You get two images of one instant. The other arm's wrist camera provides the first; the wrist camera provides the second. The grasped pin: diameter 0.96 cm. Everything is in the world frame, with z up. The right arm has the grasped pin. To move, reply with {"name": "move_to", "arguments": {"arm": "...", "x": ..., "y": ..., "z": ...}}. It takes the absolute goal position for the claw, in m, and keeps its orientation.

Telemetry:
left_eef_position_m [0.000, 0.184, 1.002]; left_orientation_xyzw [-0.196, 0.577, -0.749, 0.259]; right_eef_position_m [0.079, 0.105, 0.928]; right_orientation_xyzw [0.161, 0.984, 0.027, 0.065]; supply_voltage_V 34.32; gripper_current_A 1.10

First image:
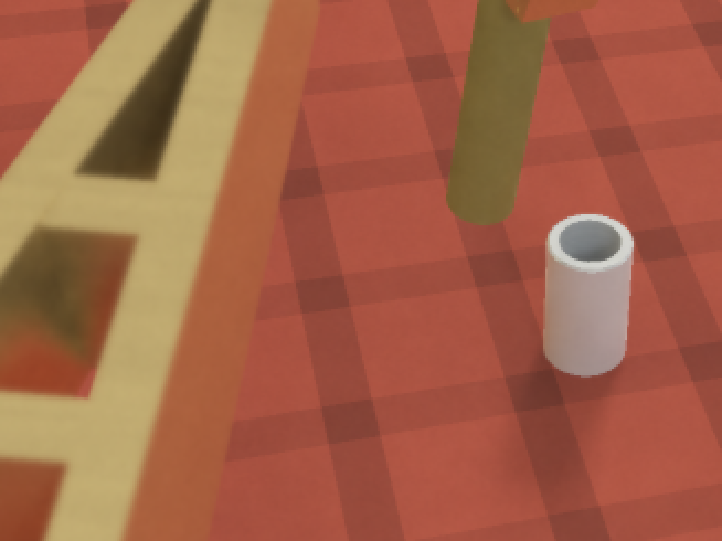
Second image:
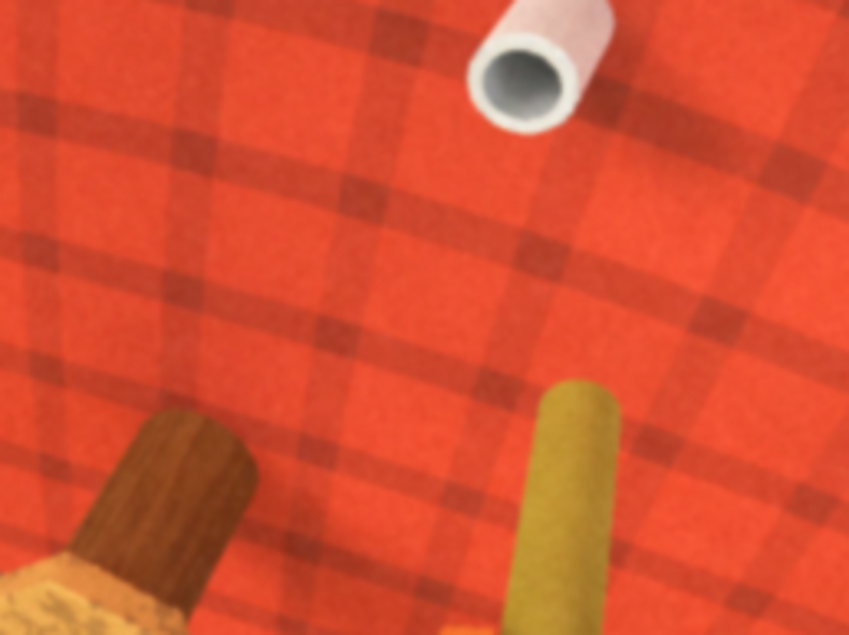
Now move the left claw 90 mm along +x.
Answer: {"name": "move_to", "arguments": {"arm": "left", "x": 0.090, "y": 0.184, "z": 1.002}}
